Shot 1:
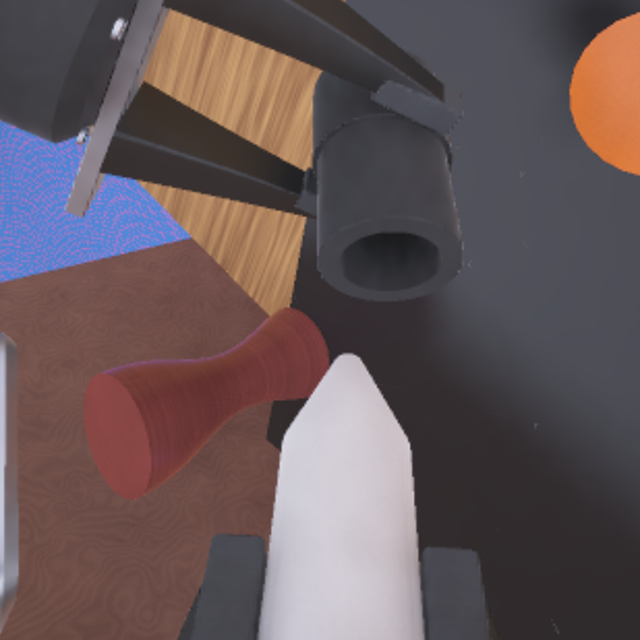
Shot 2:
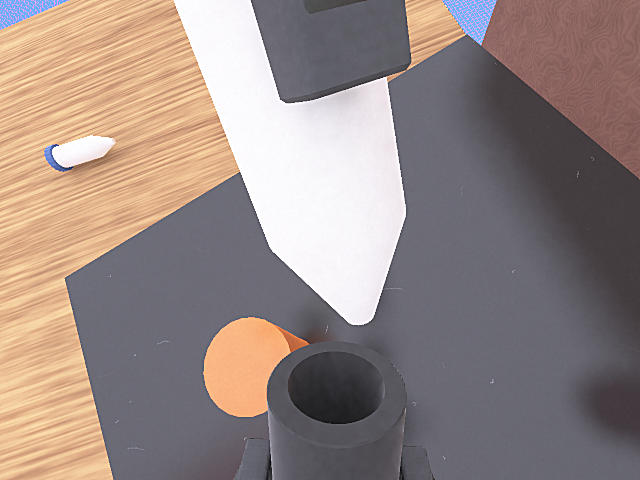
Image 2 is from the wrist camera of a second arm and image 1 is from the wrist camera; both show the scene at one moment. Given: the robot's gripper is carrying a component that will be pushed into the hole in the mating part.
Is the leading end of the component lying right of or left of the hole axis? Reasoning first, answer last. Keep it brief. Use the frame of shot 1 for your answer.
Tip at (348, 363), hole at (390, 263)
Gap along the axis ≈ 24.7 mm
Pushed straight in, it lands at (345, 262)
Its miss has a component of 44.5 px left
Scale that way ≈ 4.38 px/mm
Offset = 44.5 / 4.38 = 10.2 mm
=> left
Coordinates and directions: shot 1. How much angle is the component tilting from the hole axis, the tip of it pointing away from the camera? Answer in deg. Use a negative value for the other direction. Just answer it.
17
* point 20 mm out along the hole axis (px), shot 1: (397, 343)
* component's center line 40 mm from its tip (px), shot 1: (342, 569)
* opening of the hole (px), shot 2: (336, 382)
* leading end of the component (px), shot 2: (359, 314)
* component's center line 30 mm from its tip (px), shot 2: (319, 163)
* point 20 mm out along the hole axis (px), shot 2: (336, 310)
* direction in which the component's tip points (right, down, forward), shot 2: [0.26, 0.85, 0.45]
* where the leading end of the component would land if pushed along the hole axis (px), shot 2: (355, 414)
